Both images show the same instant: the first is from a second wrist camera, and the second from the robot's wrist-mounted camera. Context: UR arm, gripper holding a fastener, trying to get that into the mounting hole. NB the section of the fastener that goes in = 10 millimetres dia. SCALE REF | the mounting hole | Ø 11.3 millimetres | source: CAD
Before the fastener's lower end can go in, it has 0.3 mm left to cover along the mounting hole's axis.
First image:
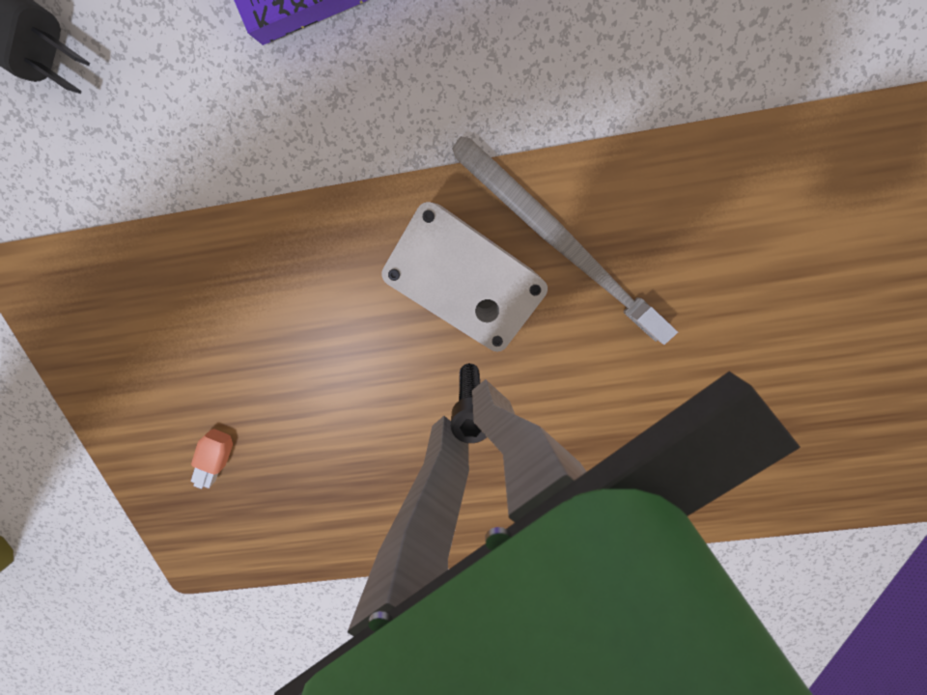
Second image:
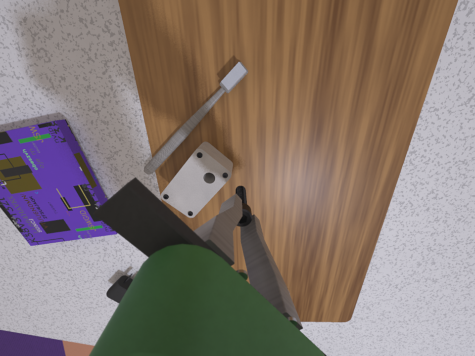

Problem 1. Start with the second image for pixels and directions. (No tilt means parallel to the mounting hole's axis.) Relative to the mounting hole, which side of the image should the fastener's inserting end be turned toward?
Right

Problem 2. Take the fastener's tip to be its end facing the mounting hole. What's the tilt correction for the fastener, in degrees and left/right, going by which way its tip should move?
2° right

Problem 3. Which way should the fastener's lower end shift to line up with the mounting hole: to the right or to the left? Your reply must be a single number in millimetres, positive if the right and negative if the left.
-31

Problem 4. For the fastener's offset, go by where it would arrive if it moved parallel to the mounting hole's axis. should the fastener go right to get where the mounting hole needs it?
no

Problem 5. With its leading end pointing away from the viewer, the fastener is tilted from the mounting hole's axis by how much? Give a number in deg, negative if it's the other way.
1

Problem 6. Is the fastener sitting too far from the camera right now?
Yes

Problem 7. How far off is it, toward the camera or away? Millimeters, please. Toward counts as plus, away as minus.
-5 mm
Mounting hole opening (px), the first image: (487, 311)
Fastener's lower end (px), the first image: (469, 371)
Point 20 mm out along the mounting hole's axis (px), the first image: (489, 323)
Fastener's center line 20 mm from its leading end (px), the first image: (470, 391)
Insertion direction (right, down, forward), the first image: [0.02, -0.35, 0.94]
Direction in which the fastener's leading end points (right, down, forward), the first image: [0.00, -0.38, 0.92]
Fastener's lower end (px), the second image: (240, 189)
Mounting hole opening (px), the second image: (209, 178)
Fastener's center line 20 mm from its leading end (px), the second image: (240, 200)
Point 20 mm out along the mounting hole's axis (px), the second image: (205, 187)
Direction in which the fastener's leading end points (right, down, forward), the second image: [0.00, -0.38, 0.92]
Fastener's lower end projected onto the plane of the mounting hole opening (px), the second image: (240, 189)
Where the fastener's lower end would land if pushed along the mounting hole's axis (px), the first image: (469, 371)

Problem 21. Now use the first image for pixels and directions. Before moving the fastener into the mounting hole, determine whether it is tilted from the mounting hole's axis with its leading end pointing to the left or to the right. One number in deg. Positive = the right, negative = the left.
-1
